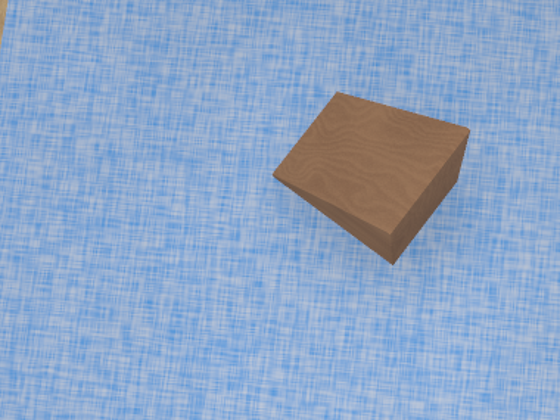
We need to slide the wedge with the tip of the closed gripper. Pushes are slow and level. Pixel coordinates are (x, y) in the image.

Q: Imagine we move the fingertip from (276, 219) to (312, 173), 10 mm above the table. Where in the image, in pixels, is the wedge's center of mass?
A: (381, 177)

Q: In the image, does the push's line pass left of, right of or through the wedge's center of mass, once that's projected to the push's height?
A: Left of it

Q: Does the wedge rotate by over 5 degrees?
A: Yes.
